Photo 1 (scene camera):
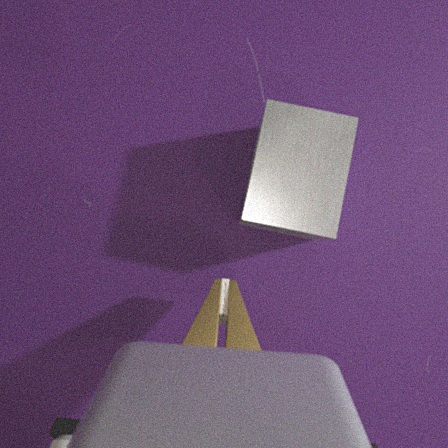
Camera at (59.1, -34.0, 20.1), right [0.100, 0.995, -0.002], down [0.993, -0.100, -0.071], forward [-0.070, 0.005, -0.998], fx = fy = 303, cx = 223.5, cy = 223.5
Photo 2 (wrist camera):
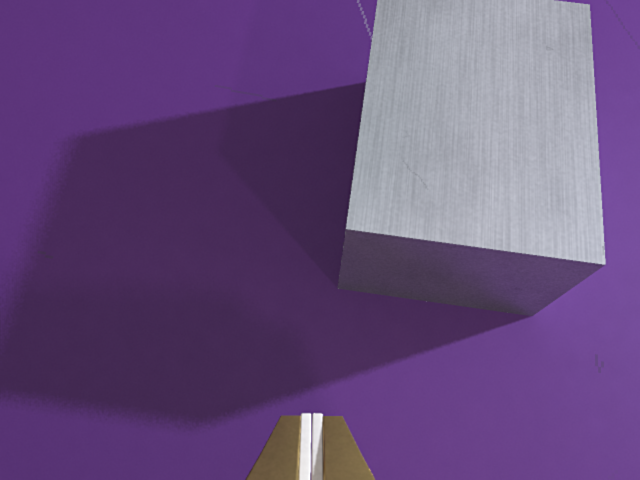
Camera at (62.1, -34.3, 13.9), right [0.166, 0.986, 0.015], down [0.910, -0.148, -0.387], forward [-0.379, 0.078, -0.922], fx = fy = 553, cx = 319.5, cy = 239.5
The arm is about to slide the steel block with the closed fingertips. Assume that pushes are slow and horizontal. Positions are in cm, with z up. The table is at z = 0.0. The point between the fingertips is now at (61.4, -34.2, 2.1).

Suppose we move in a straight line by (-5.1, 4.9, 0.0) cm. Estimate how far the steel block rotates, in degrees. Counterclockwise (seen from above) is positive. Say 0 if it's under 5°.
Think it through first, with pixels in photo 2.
The push goes from (311, 433) to (477, 181).
In photo 2, it goes mostly up.
The center of mass is at (458, 152).
The push's line passes right of the center of mass.
Pushing up, right of the center of mass, turns it counterclockwise.
Answer: 11

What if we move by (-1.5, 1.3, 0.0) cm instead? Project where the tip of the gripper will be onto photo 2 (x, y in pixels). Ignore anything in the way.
(361, 350)

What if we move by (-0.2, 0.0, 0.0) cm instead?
(310, 425)
